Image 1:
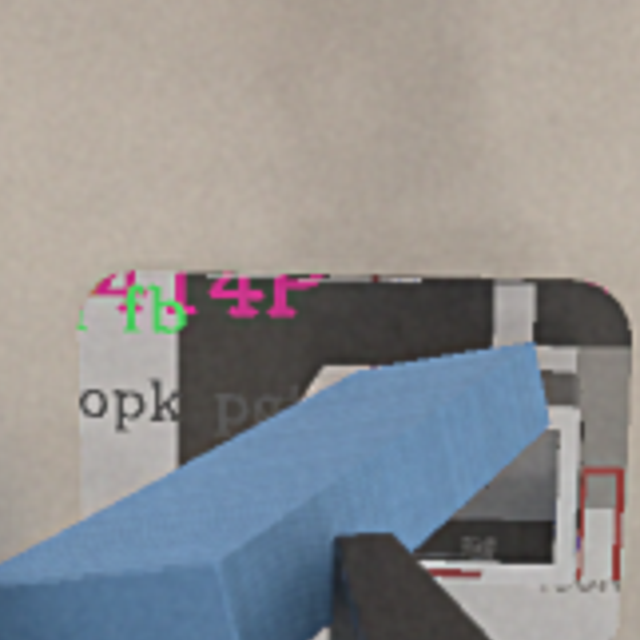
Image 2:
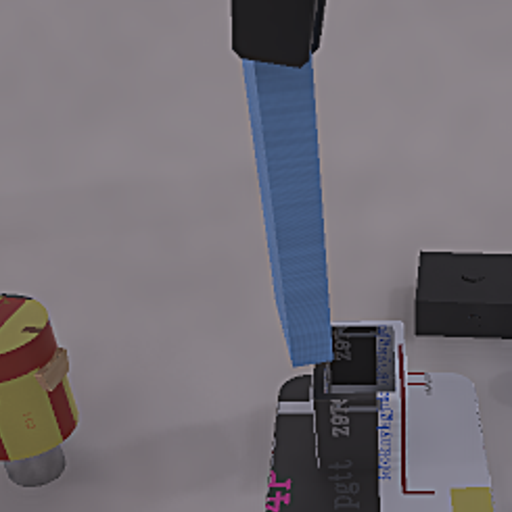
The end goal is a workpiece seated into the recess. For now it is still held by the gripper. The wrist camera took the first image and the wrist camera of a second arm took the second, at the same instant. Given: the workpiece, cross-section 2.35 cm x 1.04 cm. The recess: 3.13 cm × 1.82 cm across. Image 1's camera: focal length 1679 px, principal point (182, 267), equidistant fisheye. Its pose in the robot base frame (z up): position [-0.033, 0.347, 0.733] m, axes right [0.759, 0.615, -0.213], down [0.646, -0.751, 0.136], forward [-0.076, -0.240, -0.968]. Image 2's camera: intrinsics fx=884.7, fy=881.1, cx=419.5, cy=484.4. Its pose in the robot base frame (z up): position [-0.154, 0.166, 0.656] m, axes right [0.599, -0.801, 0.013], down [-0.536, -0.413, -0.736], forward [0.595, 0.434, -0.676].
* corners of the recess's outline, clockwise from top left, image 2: (327, 326), (393, 325), (396, 392), (324, 393)
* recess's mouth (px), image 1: (437, 494)
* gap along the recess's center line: 6.9 mm
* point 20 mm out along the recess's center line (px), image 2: (357, 291)
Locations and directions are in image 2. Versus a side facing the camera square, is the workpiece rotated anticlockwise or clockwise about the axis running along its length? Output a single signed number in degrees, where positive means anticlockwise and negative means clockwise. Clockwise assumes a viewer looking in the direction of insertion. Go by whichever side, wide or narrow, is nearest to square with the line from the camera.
7
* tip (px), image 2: (303, 331)
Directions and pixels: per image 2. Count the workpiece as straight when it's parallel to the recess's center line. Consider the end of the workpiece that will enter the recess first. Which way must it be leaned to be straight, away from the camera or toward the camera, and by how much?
Toward the camera, 14°
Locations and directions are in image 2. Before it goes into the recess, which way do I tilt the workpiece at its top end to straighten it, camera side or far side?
Far side
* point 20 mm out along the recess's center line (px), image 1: (425, 539)
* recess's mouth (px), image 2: (360, 357)
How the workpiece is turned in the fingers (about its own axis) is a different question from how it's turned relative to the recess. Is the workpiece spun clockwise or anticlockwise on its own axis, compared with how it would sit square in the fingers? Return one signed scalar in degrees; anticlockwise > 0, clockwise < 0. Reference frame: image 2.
14
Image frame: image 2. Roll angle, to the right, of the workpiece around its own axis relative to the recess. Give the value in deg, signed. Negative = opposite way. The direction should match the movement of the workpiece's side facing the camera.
13
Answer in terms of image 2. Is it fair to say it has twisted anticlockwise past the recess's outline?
Yes
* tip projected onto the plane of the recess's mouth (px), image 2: (305, 353)
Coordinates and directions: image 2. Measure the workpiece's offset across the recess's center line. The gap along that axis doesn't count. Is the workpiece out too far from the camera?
Yes
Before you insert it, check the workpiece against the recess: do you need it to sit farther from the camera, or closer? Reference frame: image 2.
Closer
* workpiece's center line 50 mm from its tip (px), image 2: (286, 170)
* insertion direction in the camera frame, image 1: [0.21, -0.14, 0.97]
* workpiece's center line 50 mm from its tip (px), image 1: (298, 504)
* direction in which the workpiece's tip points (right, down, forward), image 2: [-0.04, 0.55, 0.83]
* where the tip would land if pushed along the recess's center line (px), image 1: (456, 385)
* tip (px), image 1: (453, 396)
